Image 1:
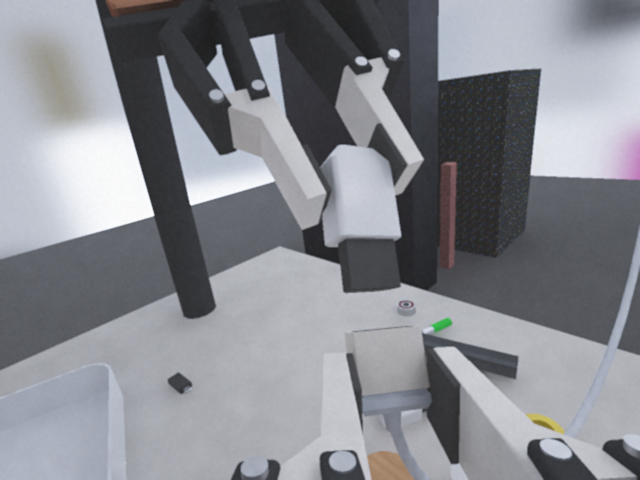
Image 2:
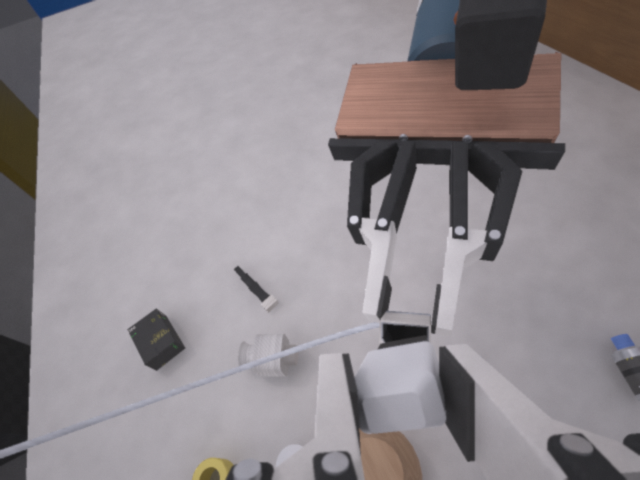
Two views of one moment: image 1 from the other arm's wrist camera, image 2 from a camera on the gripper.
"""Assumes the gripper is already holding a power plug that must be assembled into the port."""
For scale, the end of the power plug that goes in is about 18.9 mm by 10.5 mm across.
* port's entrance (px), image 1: [380, 329]
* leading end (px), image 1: [369, 290]
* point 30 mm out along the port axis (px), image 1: [369, 240]
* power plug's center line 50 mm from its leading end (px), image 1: [352, 157]
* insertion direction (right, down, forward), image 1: [0.09, 0.97, -0.24]
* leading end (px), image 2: [406, 352]
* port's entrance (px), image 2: [404, 337]
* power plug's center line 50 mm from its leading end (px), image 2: [393, 409]
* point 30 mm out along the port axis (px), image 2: [398, 360]
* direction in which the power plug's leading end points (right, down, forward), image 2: [0.30, 0.00, 0.95]
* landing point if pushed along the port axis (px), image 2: [408, 343]
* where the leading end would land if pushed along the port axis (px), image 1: [374, 329]
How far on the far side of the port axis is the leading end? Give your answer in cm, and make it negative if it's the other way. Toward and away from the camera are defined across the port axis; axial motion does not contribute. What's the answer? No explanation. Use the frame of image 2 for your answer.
0.2
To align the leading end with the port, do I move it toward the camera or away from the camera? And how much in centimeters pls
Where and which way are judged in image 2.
toward, 0.2 cm
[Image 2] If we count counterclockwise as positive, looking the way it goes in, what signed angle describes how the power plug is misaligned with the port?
16°
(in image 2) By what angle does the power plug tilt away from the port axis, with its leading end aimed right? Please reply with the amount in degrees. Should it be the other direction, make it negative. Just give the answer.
0
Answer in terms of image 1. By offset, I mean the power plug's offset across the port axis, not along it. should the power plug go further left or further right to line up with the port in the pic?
further right
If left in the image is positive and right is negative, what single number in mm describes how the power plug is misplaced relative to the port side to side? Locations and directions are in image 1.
+2 mm
